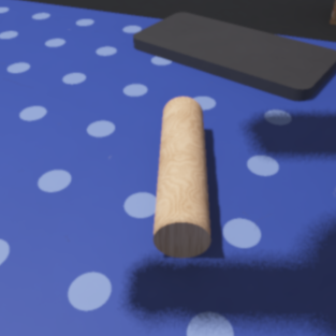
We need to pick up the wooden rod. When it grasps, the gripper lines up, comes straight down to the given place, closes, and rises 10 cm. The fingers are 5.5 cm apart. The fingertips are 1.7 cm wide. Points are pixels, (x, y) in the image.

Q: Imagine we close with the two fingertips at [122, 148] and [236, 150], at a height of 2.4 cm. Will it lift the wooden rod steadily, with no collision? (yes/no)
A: no
